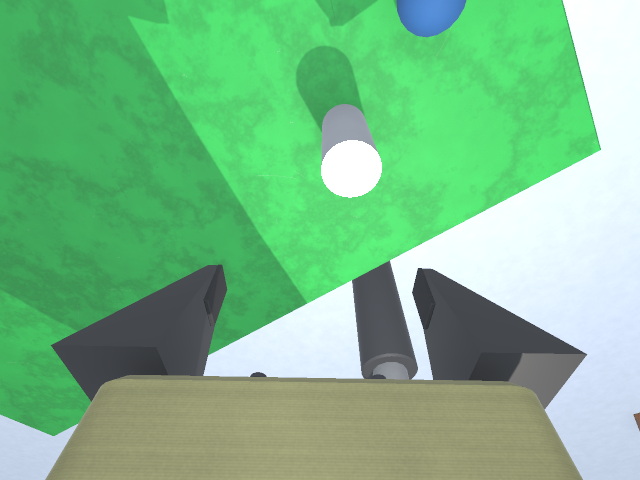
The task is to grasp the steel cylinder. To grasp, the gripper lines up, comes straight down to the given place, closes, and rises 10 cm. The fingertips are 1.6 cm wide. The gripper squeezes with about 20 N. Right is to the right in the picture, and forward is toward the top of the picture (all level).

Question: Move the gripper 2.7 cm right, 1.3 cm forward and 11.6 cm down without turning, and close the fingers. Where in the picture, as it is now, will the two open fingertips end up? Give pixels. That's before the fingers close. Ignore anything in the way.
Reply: (298, 159) and (418, 161)

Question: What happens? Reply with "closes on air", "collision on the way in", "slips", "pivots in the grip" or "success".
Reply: success
